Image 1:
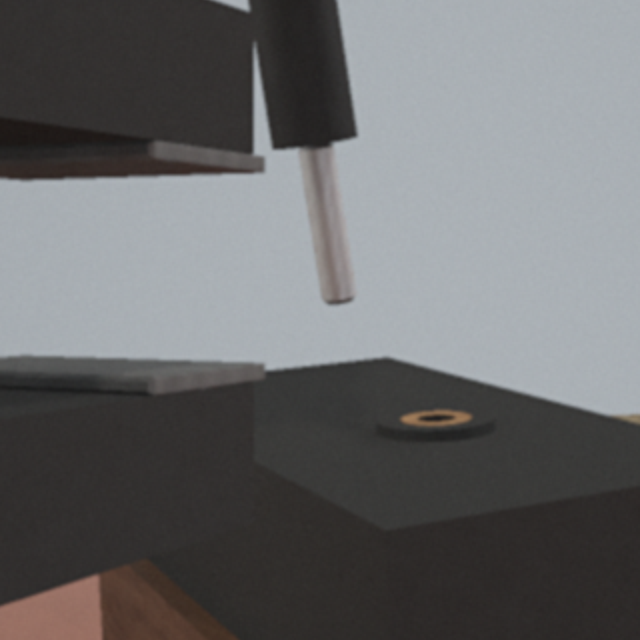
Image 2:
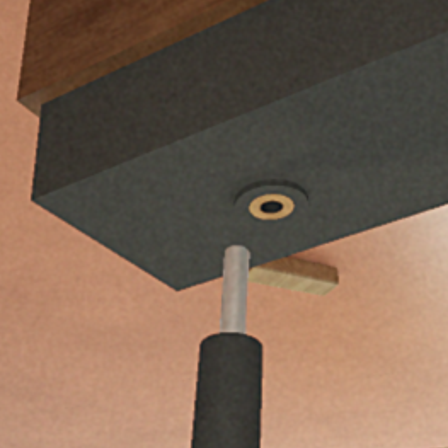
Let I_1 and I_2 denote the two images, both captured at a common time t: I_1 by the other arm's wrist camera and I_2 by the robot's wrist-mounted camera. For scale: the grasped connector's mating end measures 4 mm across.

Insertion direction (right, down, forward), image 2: [-0.11, -0.88, 0.47]
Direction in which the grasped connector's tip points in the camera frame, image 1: [0.14, 0.98, 0.17]

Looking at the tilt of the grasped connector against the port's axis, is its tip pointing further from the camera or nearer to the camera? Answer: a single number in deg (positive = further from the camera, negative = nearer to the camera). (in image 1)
4.9

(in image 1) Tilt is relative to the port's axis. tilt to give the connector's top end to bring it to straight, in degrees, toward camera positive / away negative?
-4.9°

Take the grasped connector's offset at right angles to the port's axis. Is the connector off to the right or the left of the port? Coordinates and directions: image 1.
It's off to the left.

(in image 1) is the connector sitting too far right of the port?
no
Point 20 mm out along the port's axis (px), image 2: (279, 302)

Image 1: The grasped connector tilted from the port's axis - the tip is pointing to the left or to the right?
Right

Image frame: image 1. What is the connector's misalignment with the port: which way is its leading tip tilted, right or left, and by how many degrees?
Right, 6.2 degrees
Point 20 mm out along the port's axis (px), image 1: (429, 248)
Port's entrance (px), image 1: (436, 418)
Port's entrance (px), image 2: (271, 207)
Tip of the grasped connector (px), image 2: (237, 250)
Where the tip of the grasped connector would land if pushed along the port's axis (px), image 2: (233, 176)
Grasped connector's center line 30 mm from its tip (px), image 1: (297, 32)
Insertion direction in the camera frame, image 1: [0.04, 1.00, 0.08]
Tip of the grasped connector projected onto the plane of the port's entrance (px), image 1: (345, 433)

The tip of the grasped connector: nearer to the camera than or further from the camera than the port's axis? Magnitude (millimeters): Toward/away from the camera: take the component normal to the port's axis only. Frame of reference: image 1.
Nearer, 6.2 mm

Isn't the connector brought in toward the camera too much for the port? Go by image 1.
Yes
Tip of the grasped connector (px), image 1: (340, 302)

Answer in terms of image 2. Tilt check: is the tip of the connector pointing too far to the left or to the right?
right

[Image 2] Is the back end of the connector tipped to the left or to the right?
left
